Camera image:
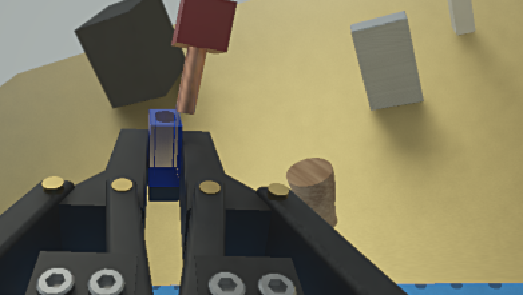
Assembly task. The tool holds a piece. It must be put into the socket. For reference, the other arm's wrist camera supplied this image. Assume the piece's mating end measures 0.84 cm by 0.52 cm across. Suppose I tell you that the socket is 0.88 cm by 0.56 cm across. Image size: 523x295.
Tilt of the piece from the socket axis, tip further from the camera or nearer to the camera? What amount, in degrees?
nearer, 17 degrees
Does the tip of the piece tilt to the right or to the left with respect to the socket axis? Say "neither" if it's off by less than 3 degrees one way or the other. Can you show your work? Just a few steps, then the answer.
Tip at x=184, y=112
20 mm back along its center line: x=198, y=42
If it were straight, that would be at x=188, y=42
The difference has a component of 11.1 px to the right
At about 3.69 px/mm, that's 11.1 / 3.69 = 3.0 mm
Its tail end leans asin(3.0 / 20) = 9° that way, so its tip points to the left
=> left
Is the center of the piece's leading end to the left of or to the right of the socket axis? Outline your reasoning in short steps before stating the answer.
Tip at x=184, y=112, socket at x=165, y=116
Gap along the axis ≈ 1.3 mm
Pushed straight in, it lands at x=184, y=116
Its miss has a component of 19.1 px to the right
Scale that way ≈ 3.55 px/mm
Offset = 19.1 / 3.55 = 5.4 mm
=> right
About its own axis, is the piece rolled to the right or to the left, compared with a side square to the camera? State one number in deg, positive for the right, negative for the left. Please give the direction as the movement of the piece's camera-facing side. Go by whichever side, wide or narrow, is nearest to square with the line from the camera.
6
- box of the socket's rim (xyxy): [155, 111, 175, 122]
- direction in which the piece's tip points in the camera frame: [-0.19, 0.98, 0.08]
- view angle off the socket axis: 68 degrees
